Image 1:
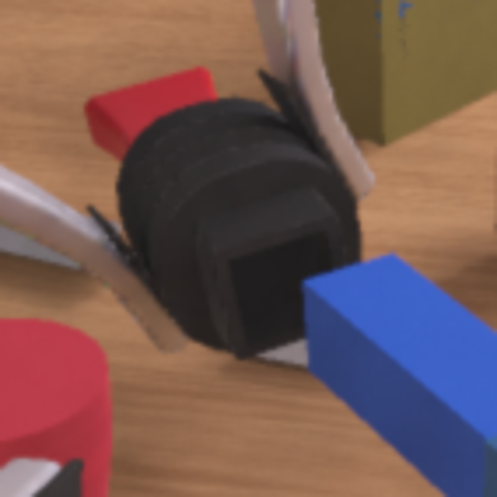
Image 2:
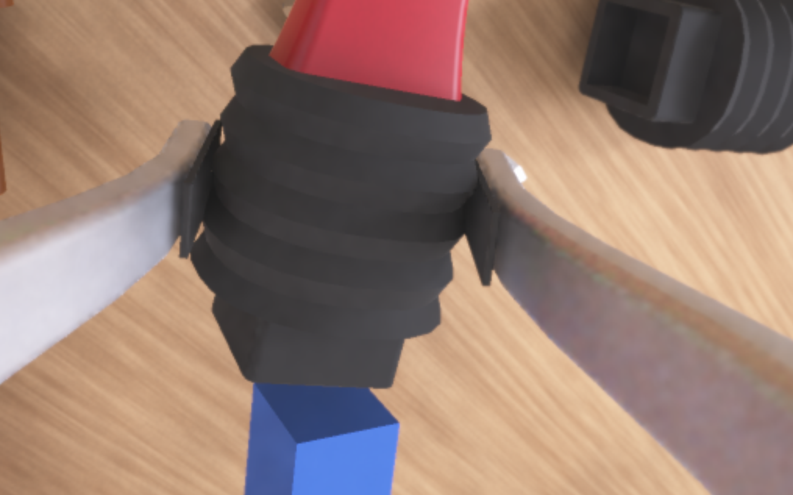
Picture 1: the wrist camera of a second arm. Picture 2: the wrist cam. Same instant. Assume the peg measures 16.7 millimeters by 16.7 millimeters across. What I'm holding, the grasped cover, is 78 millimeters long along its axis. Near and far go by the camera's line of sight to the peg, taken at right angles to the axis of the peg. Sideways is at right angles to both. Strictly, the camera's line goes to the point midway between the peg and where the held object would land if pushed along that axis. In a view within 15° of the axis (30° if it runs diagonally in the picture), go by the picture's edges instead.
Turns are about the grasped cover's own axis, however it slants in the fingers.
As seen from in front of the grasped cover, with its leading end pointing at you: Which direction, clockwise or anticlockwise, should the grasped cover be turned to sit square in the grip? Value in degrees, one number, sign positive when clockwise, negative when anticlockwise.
-20
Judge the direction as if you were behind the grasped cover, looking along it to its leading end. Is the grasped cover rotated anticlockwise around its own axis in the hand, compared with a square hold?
yes
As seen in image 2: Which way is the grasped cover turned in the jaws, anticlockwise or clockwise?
anticlockwise
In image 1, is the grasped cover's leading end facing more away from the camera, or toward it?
toward
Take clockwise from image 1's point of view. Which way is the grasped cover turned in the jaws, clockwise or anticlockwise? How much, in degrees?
20° clockwise
